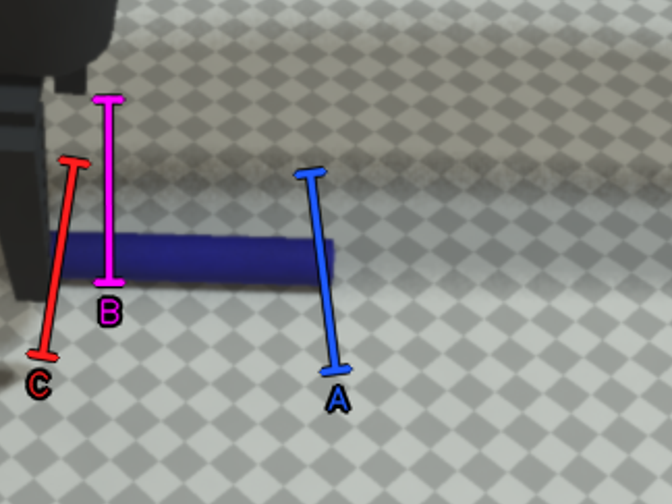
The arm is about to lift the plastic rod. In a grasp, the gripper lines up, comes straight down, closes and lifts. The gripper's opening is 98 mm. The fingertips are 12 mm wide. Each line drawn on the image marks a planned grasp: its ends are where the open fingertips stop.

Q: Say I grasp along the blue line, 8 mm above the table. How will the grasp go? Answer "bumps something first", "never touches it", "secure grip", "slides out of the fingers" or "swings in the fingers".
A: secure grip
